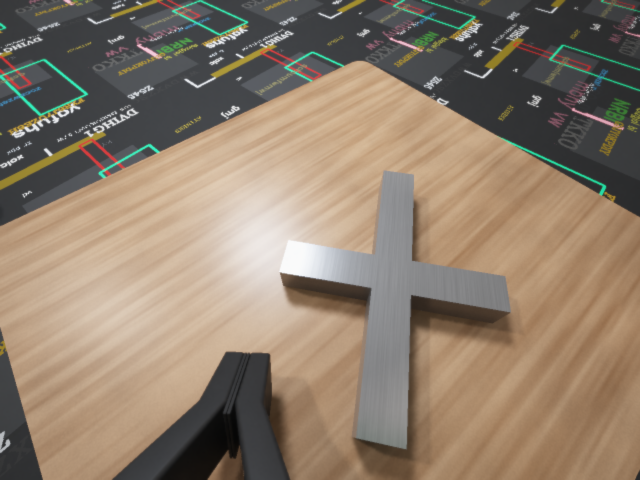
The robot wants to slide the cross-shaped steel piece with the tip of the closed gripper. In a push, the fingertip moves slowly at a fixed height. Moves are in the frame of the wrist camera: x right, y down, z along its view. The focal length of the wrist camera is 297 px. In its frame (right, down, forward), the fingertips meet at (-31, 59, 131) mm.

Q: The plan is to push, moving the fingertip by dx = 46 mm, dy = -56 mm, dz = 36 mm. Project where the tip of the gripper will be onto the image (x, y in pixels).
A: (346, 244)

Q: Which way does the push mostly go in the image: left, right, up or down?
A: up

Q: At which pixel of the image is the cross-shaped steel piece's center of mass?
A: (388, 281)

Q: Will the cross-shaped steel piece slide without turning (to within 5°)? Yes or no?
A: No
